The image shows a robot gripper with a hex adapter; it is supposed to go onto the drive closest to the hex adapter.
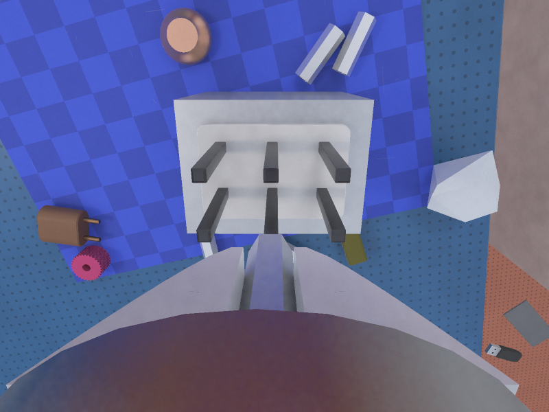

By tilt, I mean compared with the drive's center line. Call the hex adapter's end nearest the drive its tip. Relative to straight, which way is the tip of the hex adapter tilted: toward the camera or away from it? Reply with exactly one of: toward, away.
away
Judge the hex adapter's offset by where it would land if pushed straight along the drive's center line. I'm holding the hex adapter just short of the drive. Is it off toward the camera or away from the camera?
It's off toward the camera.
